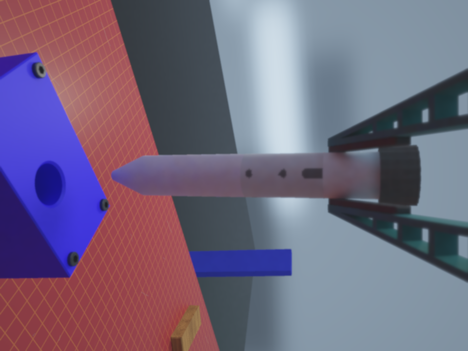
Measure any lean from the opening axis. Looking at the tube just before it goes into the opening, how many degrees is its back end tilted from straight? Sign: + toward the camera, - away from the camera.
+5.8°

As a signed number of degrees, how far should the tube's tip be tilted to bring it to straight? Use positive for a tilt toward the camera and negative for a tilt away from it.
+5.8°

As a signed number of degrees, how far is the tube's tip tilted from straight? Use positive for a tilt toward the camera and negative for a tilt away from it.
-5.8°

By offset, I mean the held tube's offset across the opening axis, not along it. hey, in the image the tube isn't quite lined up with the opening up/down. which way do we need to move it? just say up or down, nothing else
down

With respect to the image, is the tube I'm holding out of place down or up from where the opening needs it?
up

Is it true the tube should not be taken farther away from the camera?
Yes

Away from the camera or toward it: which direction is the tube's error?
Away from the camera.

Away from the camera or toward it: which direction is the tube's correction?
Toward the camera.

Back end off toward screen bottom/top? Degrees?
Toward screen bottom, 3.4°
